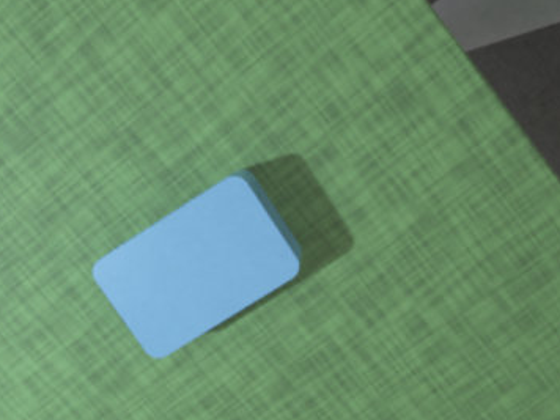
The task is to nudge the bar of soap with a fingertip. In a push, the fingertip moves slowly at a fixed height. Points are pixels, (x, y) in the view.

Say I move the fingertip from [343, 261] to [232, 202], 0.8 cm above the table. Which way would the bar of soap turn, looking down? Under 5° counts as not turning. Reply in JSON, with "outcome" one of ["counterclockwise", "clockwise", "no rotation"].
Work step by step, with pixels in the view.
In the view, it goes mostly left.
The center of mass is at [201, 262].
The push's line passes above the center of mass.
Pushing left, above the center of mass, turns it counterclockwise.
Answer: {"outcome": "counterclockwise"}
